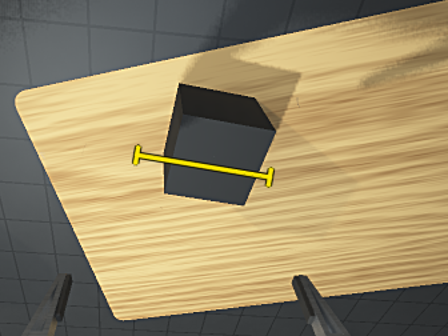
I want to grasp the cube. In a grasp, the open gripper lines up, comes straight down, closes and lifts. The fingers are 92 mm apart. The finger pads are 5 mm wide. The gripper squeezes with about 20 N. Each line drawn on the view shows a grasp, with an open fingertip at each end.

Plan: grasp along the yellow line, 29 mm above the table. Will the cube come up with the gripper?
Yes
